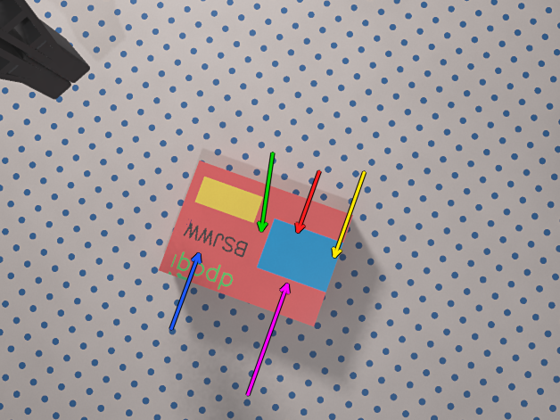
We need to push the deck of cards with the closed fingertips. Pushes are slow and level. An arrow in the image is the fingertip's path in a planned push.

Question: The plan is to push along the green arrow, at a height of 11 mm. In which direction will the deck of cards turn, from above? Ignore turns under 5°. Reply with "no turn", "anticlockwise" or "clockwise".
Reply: no turn
